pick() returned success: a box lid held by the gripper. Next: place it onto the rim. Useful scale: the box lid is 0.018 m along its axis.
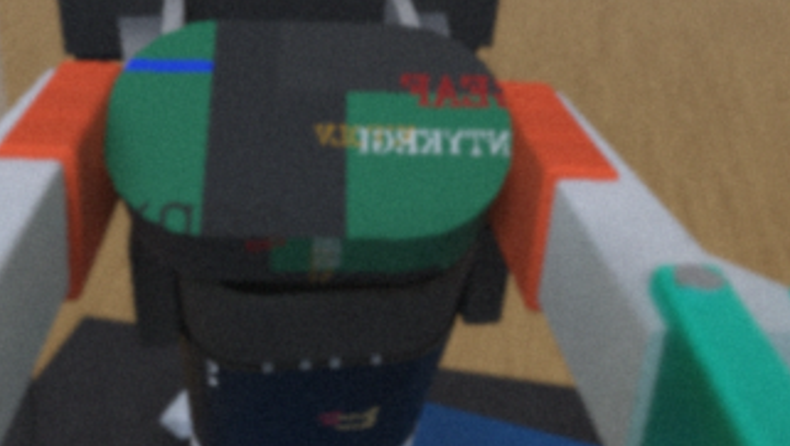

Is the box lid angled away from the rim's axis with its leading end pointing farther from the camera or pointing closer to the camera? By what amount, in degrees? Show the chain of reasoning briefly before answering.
If it were straight, the box lid would be seen about 35° from end-on
It's seen about 25° from end-on
Its back end leans 35 - 25 = 10° closer to the camera, so its leading end points farther from the camera
Answer: Farther, 10 deg
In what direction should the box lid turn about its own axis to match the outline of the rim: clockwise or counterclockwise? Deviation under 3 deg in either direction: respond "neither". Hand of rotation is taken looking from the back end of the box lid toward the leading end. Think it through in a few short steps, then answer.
Across its leading end, its midline runs from (127, 175) to (488, 180)
Matched to the rim, that would run from (125, 190) to (486, 165)
So it's rolled about 5° clockwise
Answer: Counterclockwise
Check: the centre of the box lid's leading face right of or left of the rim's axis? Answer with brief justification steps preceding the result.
Leading end at (309, 178), rim at (328, 225)
Gap along the axis ≈ 12.7 mm
Pushed straight on, it lands at (305, 223)
Its miss has a component of 22.7 px left
Scale that way ≈ 6.21 px/mm
Offset = 22.7 / 6.21 = 3.7 mm
Answer: Left
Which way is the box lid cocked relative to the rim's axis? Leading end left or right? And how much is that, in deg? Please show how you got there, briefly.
Leading end at (309, 178)
10 mm back along its center line: (310, 148)
If it were straight, that would be at (313, 137)
The difference has a component of 2.0 px left
At about 7.09 px/mm, that's 2.0 / 7.09 = 0.3 mm
Its back end leans asin(0.3 / 10) = 2° that way, so its leading end points right
Answer: Right, 2 deg
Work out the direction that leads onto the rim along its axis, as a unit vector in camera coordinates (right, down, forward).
[-0.10, 0.63, 0.77]
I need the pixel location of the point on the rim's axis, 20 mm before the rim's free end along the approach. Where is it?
(337, 151)
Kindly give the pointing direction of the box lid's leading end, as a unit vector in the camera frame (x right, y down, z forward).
[-0.06, 0.48, 0.87]
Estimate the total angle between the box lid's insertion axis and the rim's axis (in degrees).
11 deg
